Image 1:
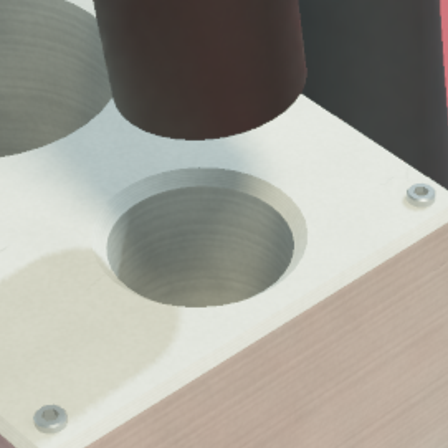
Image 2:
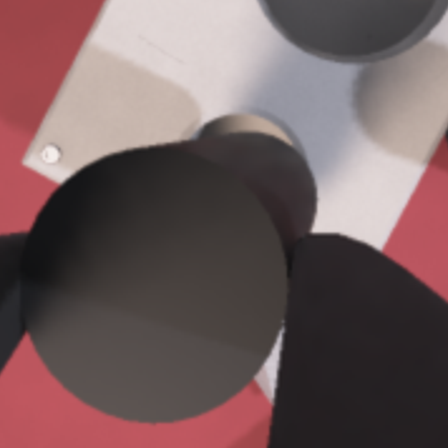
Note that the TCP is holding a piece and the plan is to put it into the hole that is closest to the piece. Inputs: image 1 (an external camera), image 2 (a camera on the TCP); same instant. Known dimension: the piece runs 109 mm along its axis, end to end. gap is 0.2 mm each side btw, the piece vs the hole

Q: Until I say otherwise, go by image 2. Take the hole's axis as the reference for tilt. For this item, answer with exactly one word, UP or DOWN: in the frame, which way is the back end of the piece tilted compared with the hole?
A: UP

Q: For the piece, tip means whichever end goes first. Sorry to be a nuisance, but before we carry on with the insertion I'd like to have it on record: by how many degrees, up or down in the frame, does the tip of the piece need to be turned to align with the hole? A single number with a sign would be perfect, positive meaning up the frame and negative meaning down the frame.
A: +6°

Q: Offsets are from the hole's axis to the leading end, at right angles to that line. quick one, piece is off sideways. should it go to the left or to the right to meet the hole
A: to the left

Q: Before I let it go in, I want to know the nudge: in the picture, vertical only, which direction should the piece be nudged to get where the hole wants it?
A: Up
